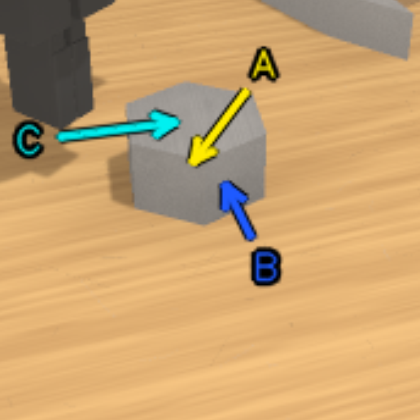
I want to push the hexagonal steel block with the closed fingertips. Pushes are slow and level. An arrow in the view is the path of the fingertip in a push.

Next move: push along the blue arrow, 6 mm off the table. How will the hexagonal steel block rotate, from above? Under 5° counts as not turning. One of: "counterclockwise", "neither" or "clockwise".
counterclockwise
